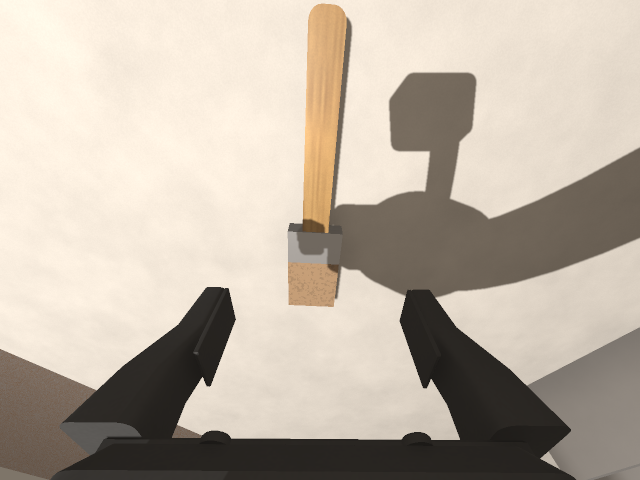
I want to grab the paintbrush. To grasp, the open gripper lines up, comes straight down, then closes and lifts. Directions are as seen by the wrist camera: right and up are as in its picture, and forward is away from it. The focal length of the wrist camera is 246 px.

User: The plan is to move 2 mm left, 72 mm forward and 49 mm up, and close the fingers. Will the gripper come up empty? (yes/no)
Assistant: no

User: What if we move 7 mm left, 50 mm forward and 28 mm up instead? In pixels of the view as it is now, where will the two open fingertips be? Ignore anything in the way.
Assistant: (250, 233) and (361, 234)

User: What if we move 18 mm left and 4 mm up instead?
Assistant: (185, 293) and (355, 294)

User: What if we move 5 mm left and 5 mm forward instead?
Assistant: (225, 300) and (386, 302)

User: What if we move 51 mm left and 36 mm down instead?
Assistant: (97, 400) and (267, 401)

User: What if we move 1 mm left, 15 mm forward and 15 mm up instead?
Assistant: (242, 261) and (389, 263)

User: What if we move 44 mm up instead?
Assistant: (232, 186) and (402, 188)

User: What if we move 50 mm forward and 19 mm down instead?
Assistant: (263, 314) and (373, 315)
